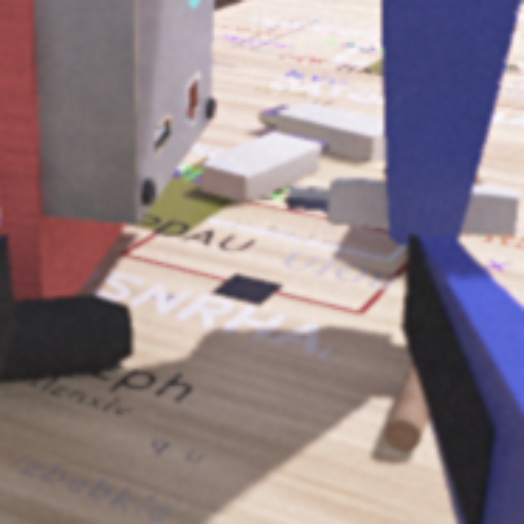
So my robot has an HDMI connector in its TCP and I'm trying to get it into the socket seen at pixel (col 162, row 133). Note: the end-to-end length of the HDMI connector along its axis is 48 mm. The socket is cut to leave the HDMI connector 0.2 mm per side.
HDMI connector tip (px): [291, 196]
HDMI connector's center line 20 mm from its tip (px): [383, 203]
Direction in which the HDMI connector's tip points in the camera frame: [-0.97, -0.09, 0.20]
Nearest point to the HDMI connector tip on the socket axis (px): [294, 145]
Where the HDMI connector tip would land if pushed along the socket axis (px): [163, 184]

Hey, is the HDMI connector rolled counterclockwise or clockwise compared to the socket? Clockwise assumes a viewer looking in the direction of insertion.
Clockwise

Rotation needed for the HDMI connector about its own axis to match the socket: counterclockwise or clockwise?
Counterclockwise

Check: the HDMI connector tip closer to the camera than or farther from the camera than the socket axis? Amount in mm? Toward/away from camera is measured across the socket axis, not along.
Hard to tell from this view: somewhere between 1 mm farther and 13 mm farther. A closer look or another angle would help.

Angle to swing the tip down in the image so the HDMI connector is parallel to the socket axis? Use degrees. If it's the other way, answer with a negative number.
-1

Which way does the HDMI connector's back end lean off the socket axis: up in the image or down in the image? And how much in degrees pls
1° up
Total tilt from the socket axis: 2°
